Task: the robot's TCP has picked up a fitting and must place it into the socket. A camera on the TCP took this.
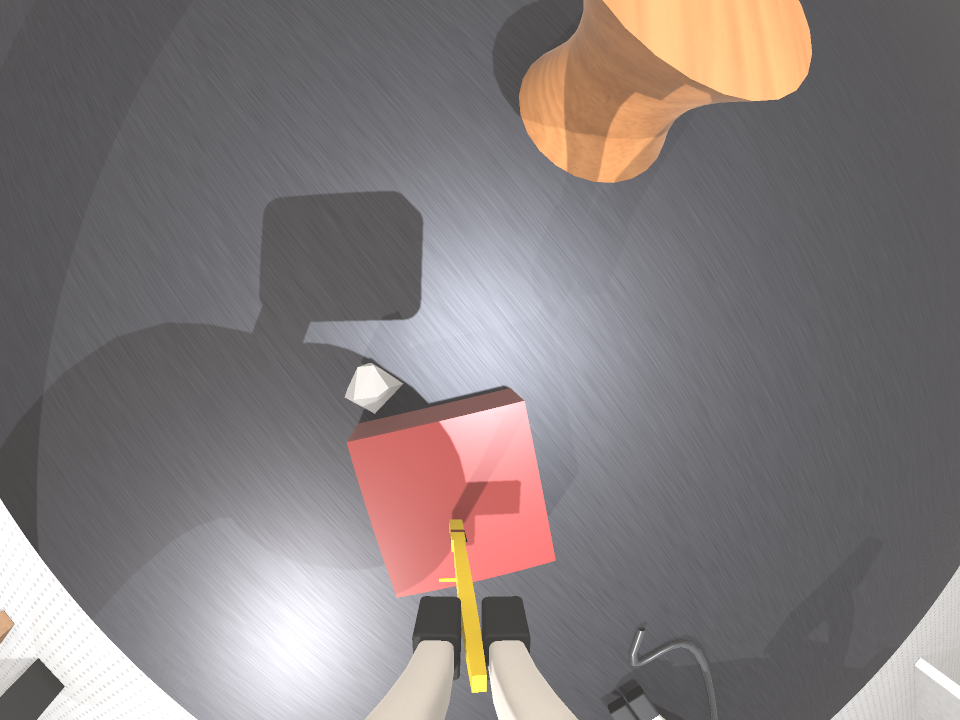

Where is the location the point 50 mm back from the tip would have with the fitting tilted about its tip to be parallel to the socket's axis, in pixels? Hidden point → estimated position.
[467, 607]
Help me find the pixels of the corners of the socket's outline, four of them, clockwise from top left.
[450, 533], [464, 529], [467, 541], [453, 544]
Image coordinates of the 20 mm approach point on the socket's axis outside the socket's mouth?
[463, 565]
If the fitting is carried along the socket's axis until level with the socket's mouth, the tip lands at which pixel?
[455, 522]
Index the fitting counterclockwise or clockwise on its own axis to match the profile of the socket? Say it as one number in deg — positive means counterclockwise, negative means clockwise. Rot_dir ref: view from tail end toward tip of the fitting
13
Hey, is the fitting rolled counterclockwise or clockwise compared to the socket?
clockwise
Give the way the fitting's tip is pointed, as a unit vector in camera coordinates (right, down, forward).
[-0.09, -0.10, 0.99]
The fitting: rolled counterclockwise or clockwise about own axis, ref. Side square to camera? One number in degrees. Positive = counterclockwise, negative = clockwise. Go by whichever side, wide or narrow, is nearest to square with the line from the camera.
-7
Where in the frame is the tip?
[455, 524]
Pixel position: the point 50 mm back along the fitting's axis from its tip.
[467, 607]
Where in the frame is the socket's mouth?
[459, 537]
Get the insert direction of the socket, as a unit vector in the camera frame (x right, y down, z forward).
[-0.09, -0.10, 0.99]
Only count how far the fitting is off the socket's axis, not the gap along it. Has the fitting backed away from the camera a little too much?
No
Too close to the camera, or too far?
Too close.
